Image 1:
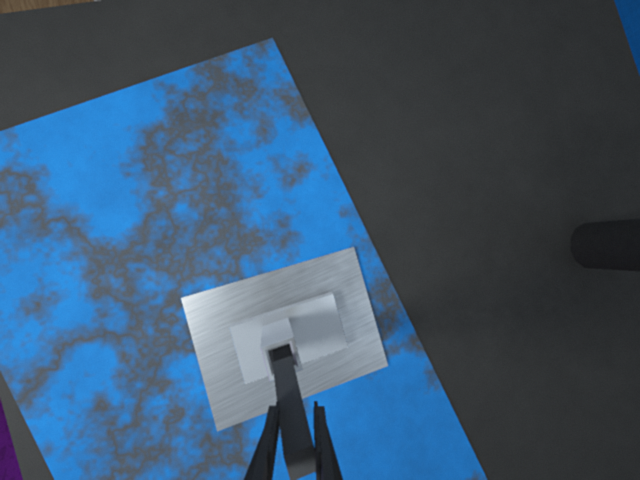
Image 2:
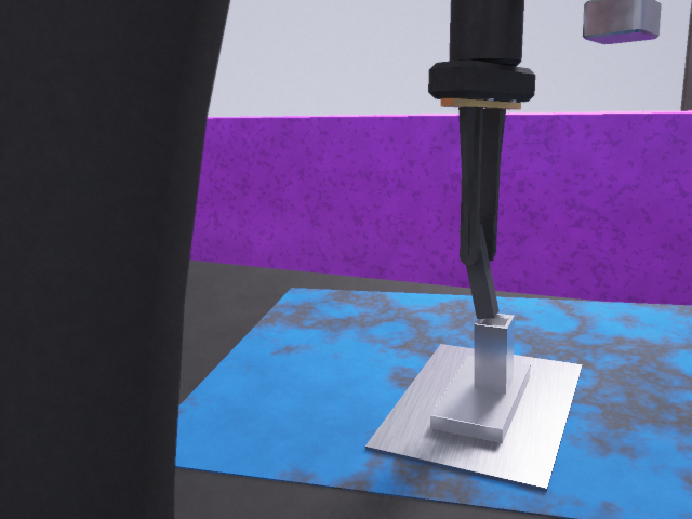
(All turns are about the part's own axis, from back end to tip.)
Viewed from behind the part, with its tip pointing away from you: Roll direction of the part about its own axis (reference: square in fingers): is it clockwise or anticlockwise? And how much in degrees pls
anticlockwise, 14°
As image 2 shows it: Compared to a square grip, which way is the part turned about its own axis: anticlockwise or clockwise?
anticlockwise
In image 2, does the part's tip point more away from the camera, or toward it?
away
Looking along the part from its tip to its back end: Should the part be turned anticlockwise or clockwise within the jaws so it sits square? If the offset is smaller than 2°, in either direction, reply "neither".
anticlockwise
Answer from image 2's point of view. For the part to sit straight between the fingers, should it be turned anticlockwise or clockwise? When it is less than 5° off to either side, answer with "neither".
clockwise
